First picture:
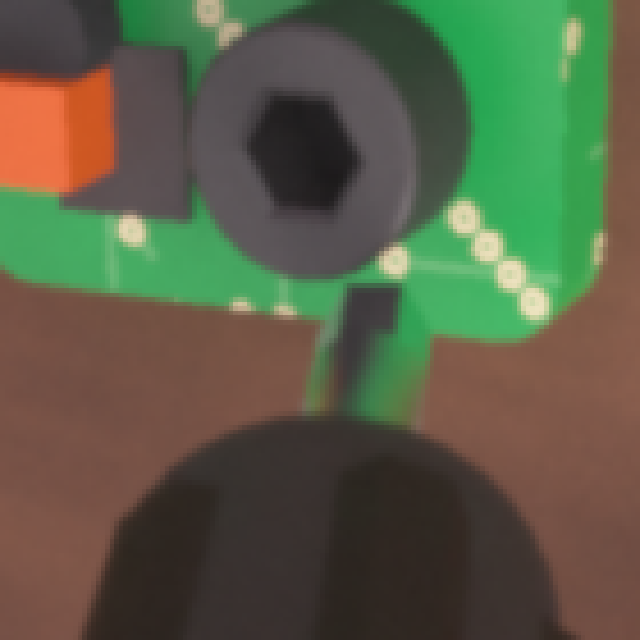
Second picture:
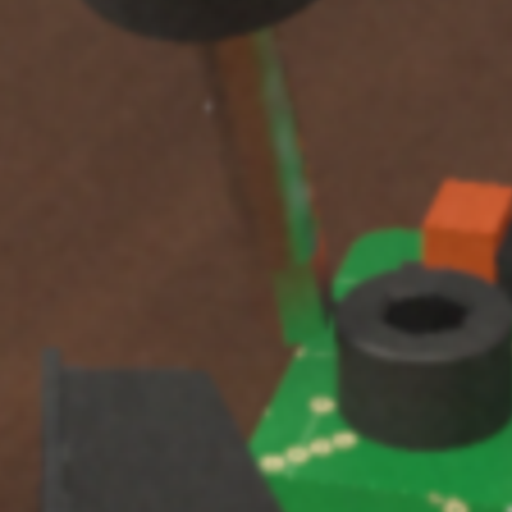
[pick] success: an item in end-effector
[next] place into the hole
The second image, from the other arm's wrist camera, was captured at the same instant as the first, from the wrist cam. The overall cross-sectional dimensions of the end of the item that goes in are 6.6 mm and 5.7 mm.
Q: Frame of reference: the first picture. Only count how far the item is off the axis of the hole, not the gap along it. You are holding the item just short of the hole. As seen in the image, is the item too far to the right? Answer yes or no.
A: Yes

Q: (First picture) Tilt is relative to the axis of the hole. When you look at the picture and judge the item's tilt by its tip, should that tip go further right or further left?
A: The tip should go further right.

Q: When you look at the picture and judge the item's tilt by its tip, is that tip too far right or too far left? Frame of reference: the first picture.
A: The tip is too far left.

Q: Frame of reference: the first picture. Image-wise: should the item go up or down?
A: Up

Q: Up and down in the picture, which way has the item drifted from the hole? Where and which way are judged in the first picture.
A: Down
